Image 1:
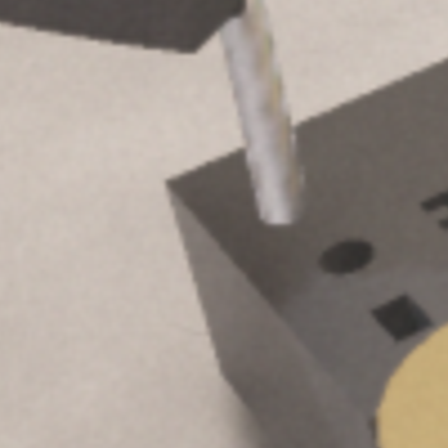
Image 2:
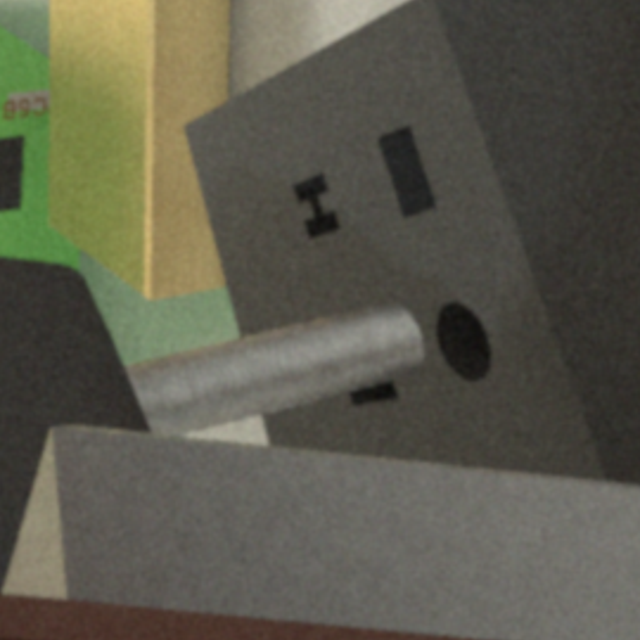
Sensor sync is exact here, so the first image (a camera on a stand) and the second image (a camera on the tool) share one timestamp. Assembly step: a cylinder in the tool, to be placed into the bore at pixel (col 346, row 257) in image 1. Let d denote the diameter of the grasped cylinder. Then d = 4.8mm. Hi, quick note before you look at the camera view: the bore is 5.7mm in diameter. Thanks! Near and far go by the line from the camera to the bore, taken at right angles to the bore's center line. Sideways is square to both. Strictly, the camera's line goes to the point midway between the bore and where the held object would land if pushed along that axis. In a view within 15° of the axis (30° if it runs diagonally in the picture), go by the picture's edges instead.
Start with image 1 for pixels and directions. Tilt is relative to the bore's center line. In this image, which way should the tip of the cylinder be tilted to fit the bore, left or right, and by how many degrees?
Right, 2.0 degrees
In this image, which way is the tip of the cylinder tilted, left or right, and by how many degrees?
Left, 2.0 degrees
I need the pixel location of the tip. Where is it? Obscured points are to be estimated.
(285, 210)
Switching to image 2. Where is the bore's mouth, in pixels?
(462, 341)
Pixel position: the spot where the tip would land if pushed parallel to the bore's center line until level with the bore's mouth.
(503, 316)
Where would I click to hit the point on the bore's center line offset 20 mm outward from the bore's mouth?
(239, 390)
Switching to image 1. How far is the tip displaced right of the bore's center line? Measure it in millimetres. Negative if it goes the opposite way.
-4.6
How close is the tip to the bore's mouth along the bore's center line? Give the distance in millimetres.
9.5 mm
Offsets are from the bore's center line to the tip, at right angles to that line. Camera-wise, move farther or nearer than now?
Farther
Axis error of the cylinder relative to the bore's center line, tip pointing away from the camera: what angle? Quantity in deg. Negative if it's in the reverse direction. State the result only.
-2.2
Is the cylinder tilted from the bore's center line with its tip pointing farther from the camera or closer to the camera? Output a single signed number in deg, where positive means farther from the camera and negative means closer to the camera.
-2.2
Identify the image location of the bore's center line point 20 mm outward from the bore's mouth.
(306, 100)
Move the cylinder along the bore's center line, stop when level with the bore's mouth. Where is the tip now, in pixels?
(305, 283)
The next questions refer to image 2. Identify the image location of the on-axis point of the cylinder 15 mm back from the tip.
(214, 384)
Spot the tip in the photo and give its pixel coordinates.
(399, 338)
